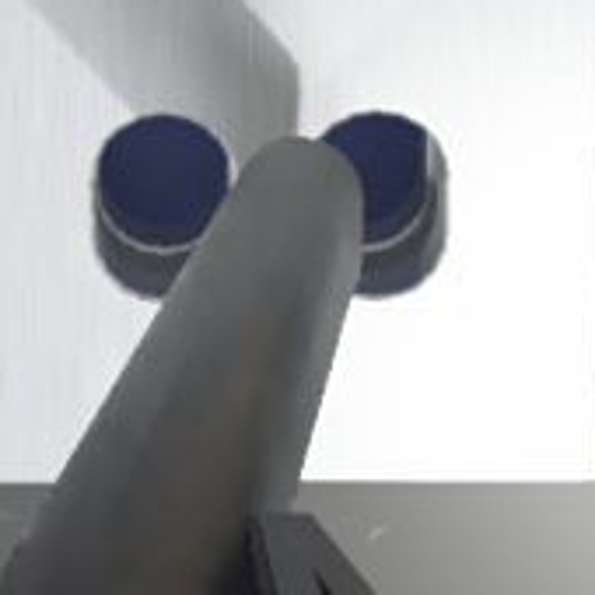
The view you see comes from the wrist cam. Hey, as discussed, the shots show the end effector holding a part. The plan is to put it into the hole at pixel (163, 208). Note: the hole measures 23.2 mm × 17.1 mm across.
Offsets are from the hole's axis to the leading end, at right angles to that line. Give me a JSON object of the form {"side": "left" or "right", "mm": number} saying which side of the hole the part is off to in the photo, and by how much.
{"side": "right", "mm": 15.5}

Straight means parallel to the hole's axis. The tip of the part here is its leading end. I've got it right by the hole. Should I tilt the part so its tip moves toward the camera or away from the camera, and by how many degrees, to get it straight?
Tip toward the camera, 6°

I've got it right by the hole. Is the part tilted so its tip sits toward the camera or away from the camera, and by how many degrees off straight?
Tip away from the camera, 6°

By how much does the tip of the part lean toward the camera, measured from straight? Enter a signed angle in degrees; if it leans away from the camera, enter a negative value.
-6°

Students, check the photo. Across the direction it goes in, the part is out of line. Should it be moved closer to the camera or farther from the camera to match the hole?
Farther

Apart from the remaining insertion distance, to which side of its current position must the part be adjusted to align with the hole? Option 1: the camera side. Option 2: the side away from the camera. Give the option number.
2

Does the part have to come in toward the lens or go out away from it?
out

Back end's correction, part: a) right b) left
a

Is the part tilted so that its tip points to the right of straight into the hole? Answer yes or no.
yes
